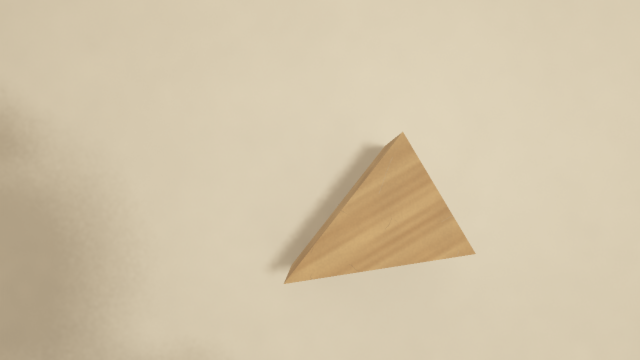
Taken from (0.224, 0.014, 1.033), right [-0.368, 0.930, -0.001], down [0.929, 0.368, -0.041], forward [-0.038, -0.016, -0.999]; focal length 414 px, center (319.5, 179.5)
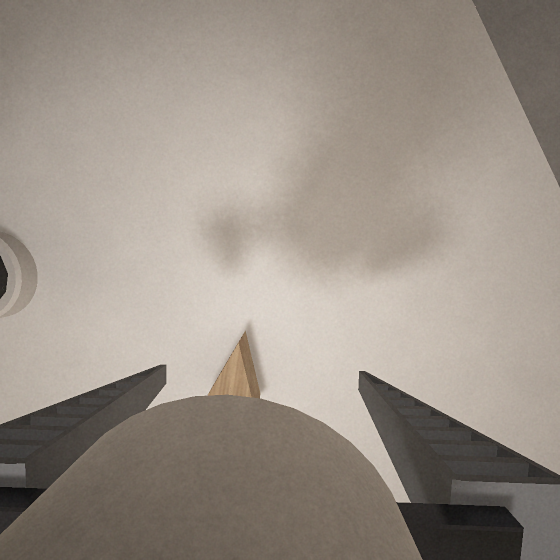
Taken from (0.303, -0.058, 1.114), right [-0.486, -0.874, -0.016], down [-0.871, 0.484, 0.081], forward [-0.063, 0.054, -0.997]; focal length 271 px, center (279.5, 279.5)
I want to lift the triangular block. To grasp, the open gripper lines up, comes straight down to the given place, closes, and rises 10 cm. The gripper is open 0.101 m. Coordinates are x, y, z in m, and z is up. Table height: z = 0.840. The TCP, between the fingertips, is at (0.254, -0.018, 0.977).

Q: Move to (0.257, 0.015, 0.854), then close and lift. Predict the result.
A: It's held firmly, and lifts cleanly.

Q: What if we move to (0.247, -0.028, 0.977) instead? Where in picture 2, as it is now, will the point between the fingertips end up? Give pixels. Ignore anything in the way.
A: (285, 380)

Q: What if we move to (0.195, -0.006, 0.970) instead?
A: (296, 470)

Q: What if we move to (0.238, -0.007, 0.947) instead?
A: (263, 385)

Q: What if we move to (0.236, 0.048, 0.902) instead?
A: (211, 393)

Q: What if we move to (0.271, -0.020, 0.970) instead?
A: (251, 343)

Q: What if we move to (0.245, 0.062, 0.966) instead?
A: (152, 445)

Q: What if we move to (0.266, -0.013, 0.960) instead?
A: (247, 352)

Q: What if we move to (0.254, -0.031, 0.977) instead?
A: (284, 365)
